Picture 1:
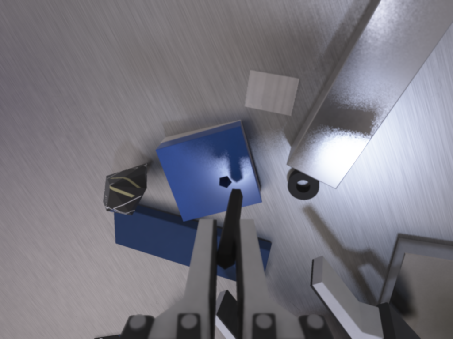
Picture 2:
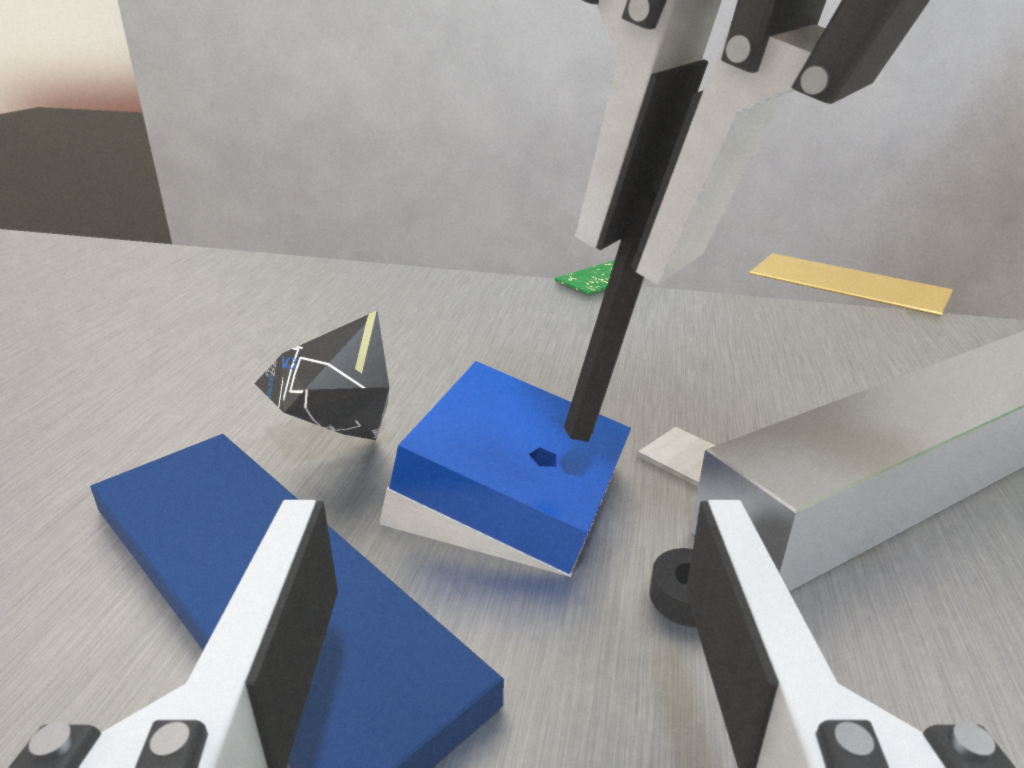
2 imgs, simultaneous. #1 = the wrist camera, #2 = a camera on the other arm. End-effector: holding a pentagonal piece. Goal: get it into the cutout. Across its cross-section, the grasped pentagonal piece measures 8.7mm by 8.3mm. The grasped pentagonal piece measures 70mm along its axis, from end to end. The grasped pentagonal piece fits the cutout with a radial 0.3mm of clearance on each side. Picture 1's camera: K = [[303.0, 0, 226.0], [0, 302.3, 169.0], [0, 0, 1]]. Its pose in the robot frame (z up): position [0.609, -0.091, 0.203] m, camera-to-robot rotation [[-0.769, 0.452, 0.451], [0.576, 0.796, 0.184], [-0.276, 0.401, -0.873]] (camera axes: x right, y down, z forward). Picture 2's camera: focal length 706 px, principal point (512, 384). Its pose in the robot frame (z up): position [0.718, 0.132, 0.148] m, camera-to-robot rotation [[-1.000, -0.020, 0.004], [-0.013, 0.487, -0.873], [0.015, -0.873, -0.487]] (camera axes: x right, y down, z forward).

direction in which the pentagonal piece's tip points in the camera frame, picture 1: [0.10, -0.34, 0.94]
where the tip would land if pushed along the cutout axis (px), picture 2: (562, 474)
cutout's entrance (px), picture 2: (544, 457)
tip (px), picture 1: (236, 193)
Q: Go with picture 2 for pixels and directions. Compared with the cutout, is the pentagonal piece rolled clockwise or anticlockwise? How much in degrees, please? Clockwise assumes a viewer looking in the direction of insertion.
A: 17 degrees clockwise
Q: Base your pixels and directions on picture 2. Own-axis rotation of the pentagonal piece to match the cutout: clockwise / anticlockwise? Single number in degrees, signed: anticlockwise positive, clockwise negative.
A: 17
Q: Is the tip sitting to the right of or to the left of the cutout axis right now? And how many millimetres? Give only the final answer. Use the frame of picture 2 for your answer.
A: 6.9 mm right
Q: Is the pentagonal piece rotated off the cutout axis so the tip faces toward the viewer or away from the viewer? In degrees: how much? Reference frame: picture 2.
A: 2 degrees toward
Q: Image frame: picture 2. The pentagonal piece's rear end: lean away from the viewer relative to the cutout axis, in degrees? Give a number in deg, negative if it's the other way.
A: 2
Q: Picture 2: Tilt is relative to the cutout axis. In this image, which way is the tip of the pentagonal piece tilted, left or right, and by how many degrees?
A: Right, 3 degrees
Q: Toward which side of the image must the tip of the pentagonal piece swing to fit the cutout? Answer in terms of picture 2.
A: Left
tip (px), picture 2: (578, 433)
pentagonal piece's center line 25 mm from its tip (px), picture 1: (233, 211)
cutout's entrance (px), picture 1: (225, 181)
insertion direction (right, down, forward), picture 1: [0.04, -0.35, 0.94]
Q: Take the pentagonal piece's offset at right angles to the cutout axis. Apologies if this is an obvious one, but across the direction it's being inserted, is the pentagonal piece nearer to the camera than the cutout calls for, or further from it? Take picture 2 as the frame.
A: nearer
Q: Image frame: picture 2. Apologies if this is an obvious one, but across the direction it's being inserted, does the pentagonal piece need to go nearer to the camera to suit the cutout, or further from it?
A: further
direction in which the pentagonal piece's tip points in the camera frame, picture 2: [-0.21, 0.83, 0.51]
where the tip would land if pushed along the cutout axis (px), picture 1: (236, 184)
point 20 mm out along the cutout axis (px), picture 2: (562, 406)
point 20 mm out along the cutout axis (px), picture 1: (223, 194)
